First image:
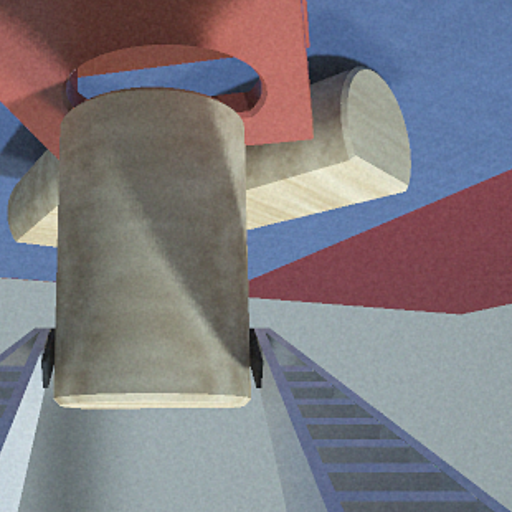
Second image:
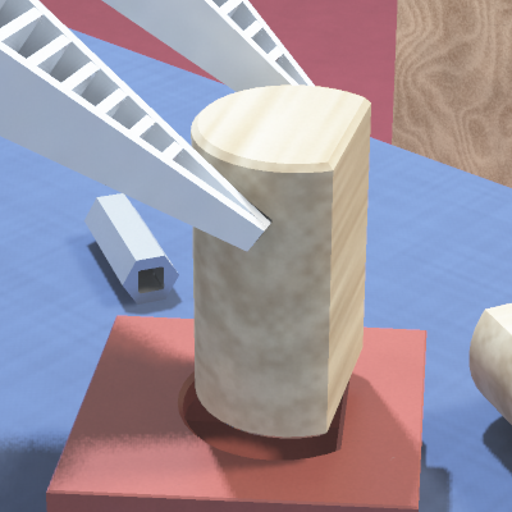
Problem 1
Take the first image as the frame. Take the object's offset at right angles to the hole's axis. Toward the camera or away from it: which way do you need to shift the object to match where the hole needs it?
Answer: Toward
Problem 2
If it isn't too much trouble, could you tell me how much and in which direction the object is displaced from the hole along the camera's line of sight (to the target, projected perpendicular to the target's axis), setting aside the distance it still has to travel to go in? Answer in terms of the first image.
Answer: 2.7 mm away from the camera
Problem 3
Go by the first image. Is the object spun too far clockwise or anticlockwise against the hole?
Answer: clockwise
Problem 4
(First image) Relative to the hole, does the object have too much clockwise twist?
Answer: Yes.
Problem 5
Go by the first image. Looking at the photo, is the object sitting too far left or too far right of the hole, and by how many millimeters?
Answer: Too far left, 2.5 mm
